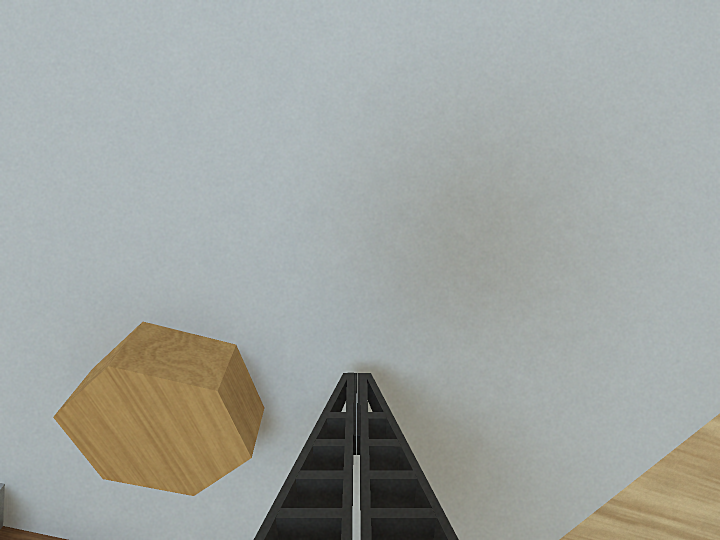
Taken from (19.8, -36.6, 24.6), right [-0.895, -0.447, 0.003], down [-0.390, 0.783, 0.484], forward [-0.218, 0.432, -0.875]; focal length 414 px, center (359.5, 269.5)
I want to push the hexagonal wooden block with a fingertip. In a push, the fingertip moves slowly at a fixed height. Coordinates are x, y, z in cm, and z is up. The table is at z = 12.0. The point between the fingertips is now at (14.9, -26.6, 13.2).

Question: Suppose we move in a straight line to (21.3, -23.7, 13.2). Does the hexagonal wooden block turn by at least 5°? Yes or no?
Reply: Yes
